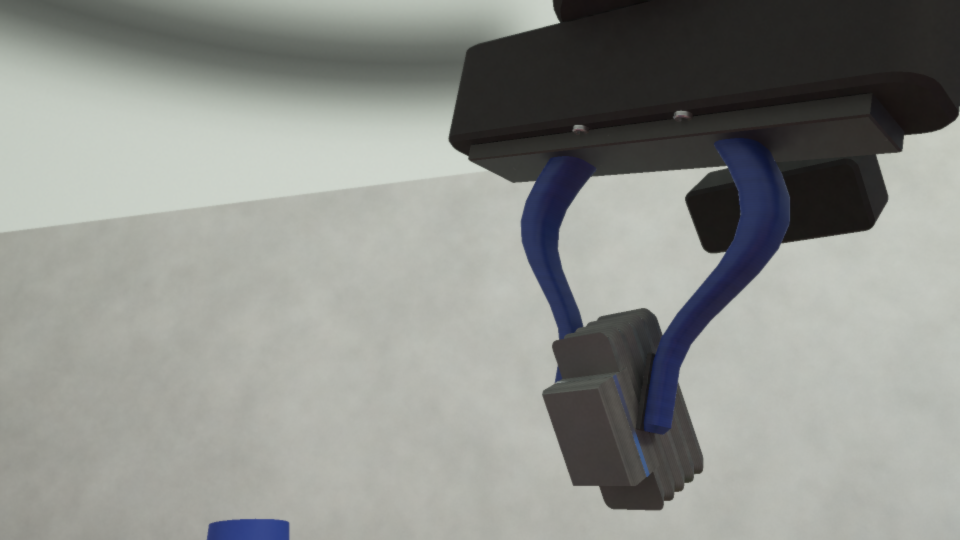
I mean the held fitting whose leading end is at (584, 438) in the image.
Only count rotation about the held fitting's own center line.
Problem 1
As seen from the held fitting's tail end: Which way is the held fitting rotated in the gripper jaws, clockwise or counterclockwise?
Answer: Clockwise
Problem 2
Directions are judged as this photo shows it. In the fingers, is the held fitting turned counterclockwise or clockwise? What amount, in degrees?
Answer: 12.5° counterclockwise
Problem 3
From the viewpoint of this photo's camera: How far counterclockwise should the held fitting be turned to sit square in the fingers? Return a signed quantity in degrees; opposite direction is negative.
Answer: -12.5
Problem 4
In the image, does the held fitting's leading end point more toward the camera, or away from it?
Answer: Toward
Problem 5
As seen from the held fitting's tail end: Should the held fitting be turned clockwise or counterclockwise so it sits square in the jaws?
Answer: Counterclockwise
